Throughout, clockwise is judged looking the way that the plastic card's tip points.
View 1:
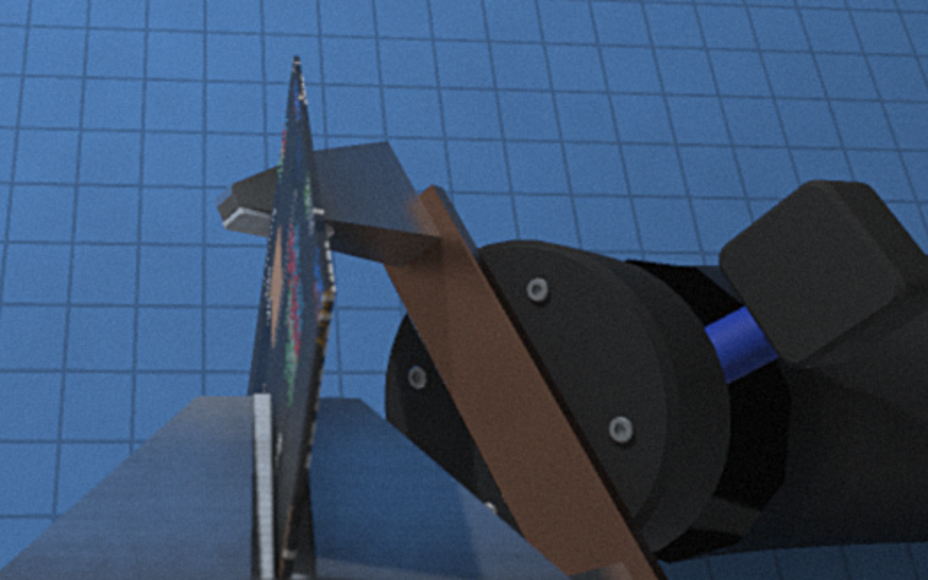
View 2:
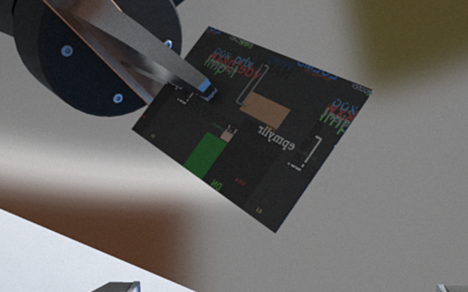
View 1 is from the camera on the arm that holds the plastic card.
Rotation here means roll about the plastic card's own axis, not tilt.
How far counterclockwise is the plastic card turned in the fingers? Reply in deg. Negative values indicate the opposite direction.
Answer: -7
